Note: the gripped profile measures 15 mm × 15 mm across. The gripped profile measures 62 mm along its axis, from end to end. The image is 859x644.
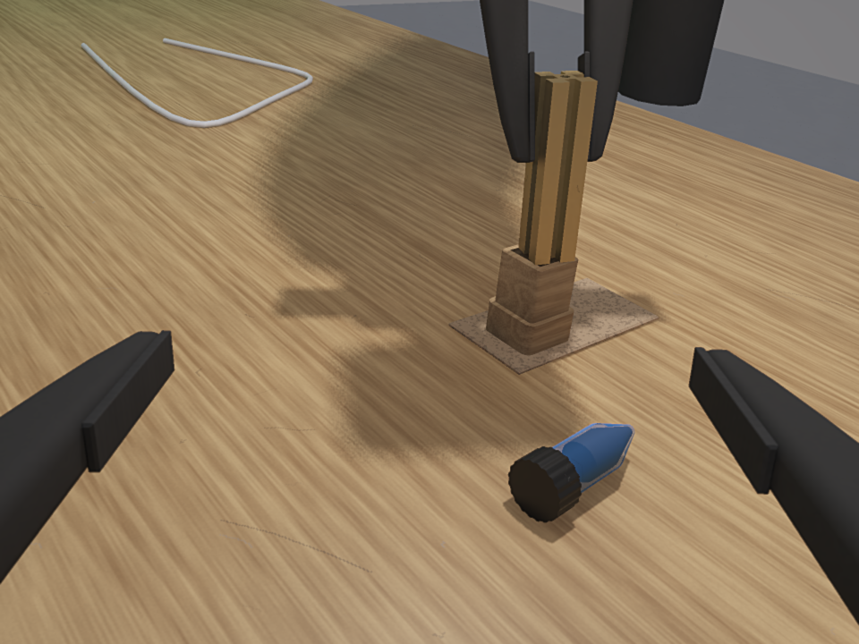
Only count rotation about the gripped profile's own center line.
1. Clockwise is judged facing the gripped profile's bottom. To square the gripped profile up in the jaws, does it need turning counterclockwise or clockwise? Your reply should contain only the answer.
counterclockwise
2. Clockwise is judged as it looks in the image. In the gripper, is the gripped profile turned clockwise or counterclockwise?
counterclockwise
